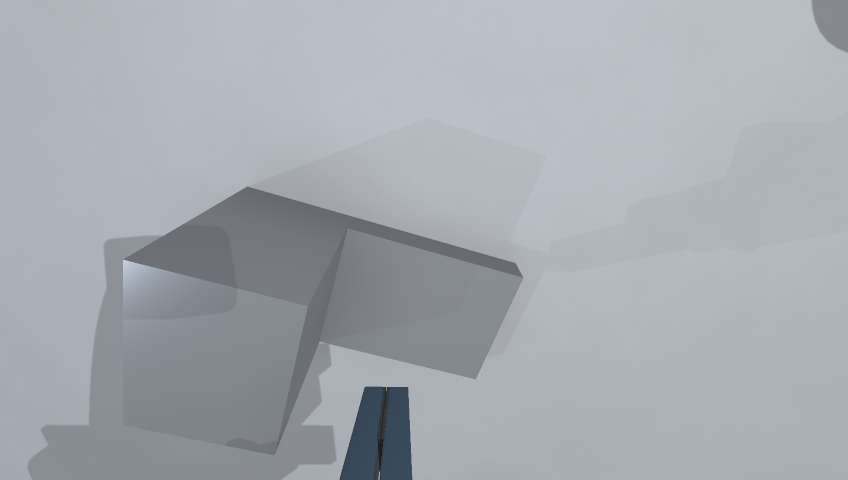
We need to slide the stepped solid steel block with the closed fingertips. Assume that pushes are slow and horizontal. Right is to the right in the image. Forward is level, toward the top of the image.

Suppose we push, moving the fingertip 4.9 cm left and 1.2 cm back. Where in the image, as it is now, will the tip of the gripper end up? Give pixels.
(235, 432)

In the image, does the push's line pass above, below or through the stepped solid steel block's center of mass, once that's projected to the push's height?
Below it

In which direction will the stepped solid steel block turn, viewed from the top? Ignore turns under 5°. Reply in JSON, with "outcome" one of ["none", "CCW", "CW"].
{"outcome": "CW"}

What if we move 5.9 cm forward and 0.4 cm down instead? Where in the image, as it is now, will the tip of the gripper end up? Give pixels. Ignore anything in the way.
(379, 219)

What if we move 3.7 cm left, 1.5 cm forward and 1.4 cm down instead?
(274, 335)
